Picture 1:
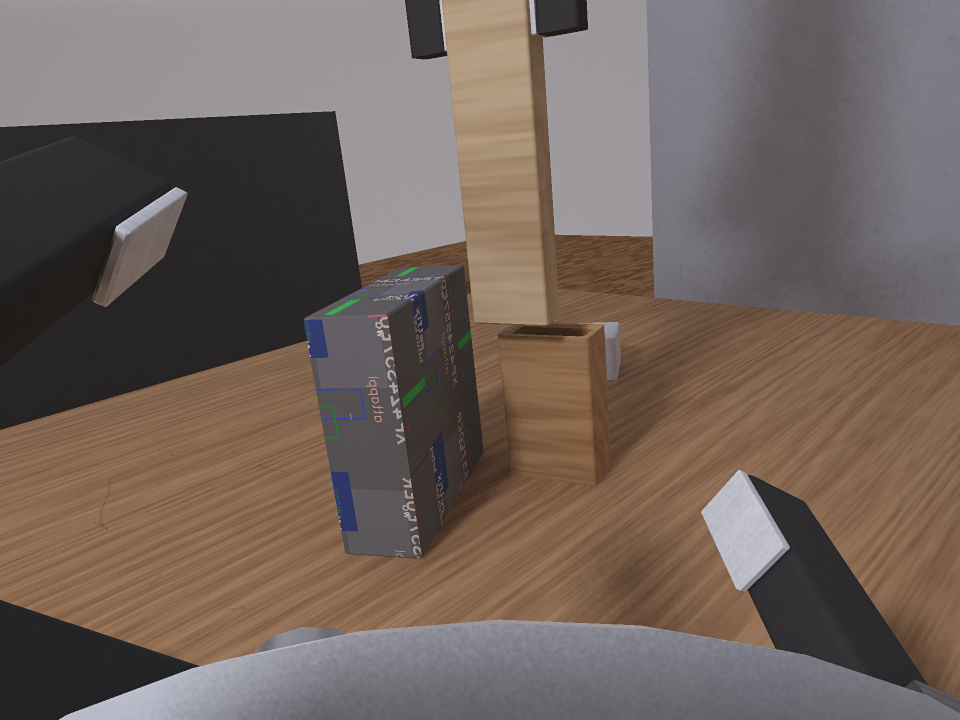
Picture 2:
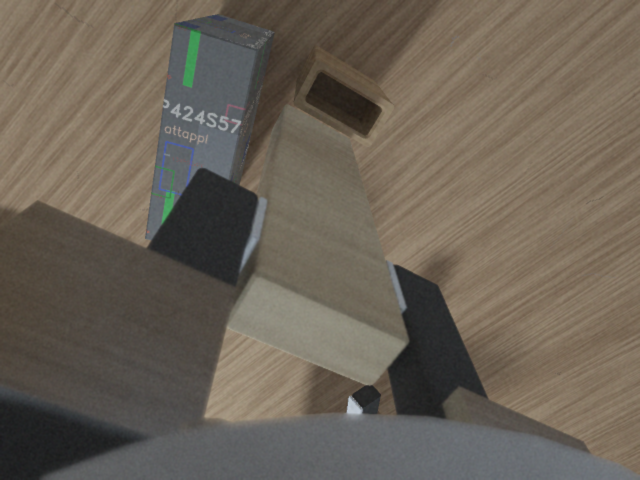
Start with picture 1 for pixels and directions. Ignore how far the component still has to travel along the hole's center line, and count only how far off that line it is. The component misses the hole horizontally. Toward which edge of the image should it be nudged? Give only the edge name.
right
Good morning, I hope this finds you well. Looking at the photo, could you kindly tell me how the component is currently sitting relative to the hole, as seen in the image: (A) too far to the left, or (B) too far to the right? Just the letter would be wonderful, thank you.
A
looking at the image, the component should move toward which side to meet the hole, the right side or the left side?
the right side
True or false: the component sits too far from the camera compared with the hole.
False
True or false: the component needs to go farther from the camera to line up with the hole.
True
